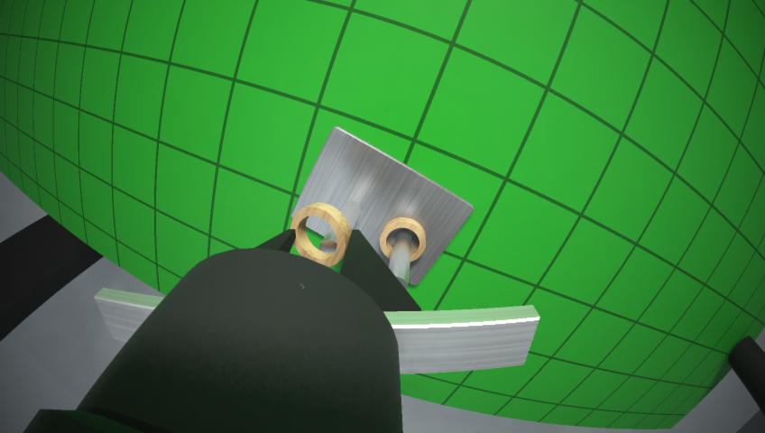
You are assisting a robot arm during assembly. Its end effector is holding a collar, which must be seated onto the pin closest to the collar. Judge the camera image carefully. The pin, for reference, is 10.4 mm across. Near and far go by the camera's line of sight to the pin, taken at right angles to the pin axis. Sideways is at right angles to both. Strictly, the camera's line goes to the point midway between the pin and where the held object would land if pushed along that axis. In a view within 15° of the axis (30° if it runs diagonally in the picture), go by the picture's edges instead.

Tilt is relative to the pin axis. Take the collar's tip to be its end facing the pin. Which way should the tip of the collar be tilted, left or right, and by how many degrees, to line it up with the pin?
Left, 14 degrees
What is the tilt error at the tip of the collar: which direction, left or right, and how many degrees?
Right, 14°
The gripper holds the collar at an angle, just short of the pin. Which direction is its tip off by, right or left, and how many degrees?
Right, 14 degrees
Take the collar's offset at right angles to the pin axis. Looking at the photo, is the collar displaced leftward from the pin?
Yes
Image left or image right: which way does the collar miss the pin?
Image left
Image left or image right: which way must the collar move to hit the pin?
Image right
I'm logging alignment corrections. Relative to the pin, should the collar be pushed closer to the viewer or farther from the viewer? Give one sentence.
It should be pushed farther from the viewer.
